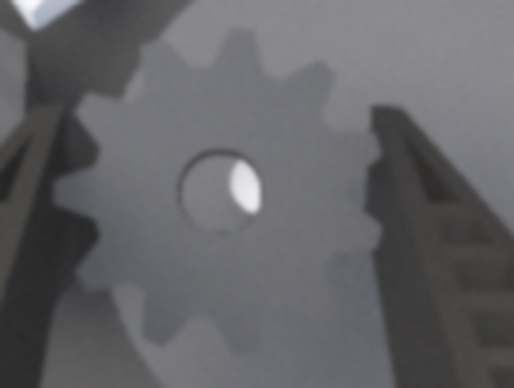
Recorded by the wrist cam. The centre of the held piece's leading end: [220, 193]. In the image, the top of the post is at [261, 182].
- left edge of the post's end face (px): [231, 182]
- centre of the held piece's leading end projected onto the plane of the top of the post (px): [237, 193]

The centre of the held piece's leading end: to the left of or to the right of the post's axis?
left

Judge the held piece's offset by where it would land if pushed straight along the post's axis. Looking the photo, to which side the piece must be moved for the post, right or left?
Right
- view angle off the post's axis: 13.0°
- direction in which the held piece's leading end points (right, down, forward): [0.00, 0.04, 1.00]

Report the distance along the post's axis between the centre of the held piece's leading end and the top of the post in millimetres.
Can't tell exactly from nearly end-on: probably 2 to 19 mm. A side view would help.
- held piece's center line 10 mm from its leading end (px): [220, 191]

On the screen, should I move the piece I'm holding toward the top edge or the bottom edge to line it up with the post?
top

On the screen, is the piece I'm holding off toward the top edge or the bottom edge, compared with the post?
bottom
